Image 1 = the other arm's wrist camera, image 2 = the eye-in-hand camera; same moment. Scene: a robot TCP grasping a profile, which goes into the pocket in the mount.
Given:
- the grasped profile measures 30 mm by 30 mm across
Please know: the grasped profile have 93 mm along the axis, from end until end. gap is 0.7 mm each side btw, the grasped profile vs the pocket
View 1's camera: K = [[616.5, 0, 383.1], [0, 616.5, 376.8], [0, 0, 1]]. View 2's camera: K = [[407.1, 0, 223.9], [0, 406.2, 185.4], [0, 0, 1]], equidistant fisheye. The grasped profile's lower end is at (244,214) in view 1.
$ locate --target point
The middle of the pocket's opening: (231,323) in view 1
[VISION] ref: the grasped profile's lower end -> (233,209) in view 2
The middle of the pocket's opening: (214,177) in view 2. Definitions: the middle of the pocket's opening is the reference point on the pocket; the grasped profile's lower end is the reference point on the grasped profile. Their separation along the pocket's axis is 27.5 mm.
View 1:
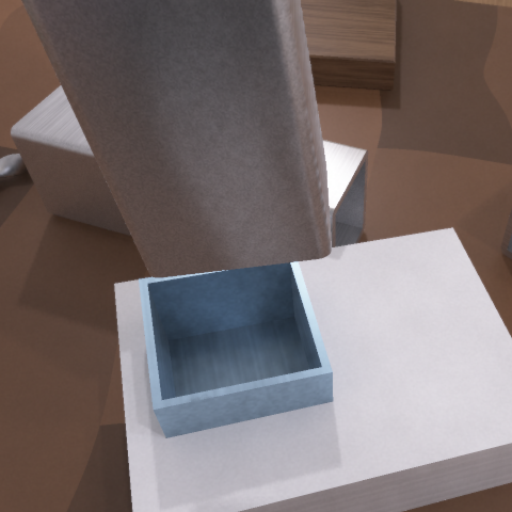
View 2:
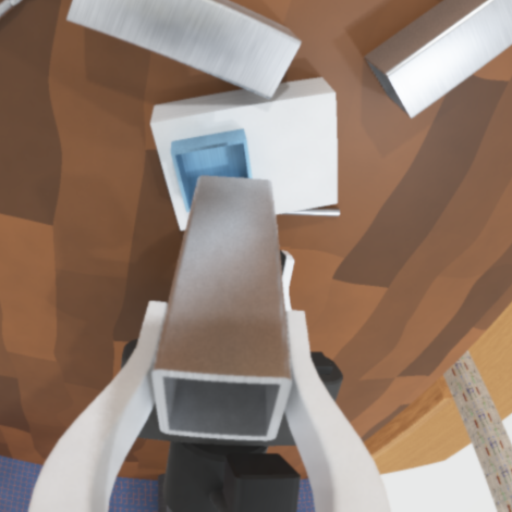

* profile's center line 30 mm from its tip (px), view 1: (192,32)
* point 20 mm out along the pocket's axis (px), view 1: (216,253)
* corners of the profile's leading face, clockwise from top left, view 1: (171,178), (326,160), (332,257), (146,279)
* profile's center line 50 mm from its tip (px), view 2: (227,291)
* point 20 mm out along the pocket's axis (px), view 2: (217,202)
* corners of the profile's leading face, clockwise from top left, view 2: (197,175), (272,179), (265,241), (196,237)
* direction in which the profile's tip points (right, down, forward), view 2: [0.05, -0.46, 0.89]
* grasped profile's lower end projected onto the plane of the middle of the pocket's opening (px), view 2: (227,174)
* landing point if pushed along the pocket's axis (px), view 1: (260,316)
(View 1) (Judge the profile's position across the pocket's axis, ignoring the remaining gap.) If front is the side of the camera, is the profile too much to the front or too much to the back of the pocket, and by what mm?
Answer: Too much to the back, 0.7 mm.
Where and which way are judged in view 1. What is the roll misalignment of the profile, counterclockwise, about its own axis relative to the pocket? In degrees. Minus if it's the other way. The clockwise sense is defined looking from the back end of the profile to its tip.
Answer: -12
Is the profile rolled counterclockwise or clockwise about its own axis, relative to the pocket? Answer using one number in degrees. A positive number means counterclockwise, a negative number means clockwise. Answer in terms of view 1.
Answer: -12
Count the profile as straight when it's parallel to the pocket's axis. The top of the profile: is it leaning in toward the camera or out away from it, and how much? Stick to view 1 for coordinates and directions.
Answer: Out away from the camera, 7 degrees
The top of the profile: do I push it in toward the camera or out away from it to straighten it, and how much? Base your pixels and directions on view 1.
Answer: In toward the camera, 7 degrees
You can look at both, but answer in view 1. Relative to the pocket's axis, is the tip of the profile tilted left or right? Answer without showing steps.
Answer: right
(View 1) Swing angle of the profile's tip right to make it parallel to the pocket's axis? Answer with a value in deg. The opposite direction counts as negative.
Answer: -6
